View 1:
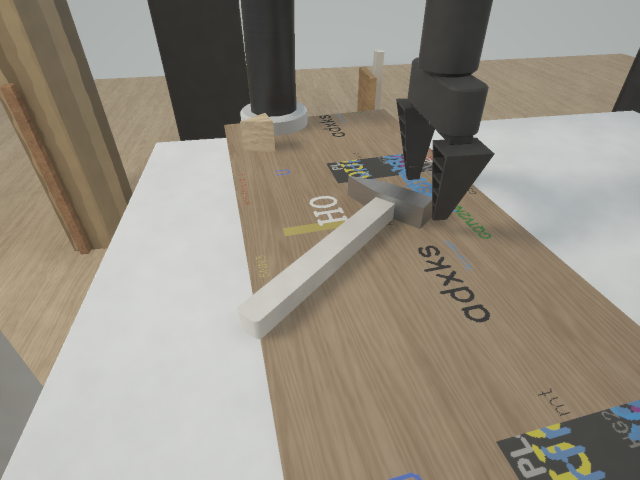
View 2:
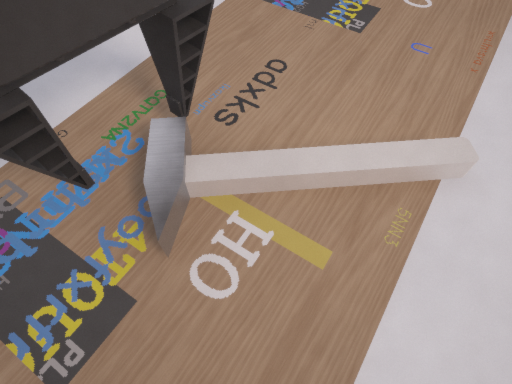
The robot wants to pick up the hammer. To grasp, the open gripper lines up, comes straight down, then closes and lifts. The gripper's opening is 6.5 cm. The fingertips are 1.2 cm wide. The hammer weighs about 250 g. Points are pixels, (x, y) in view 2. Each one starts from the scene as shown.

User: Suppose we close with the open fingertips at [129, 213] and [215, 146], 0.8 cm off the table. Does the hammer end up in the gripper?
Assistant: Yes.

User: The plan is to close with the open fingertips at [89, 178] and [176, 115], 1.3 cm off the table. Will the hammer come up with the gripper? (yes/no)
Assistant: no

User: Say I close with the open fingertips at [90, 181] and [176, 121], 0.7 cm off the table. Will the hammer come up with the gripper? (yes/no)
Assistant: no
